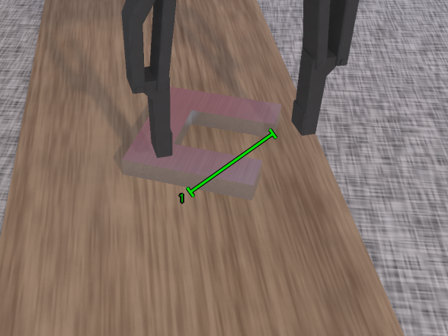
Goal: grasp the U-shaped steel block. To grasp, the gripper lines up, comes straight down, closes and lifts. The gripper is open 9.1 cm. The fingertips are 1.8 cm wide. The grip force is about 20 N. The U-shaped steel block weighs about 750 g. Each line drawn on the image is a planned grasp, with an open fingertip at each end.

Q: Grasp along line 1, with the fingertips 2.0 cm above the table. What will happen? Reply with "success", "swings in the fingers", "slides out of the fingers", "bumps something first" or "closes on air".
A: closes on air
